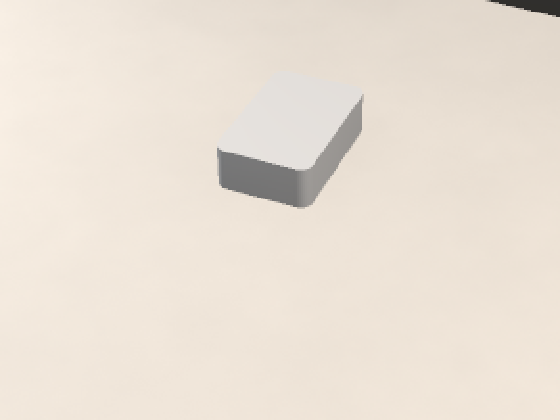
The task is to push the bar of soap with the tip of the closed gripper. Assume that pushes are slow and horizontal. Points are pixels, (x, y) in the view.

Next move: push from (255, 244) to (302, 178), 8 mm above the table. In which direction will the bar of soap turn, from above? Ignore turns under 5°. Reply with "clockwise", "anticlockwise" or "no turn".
anticlockwise
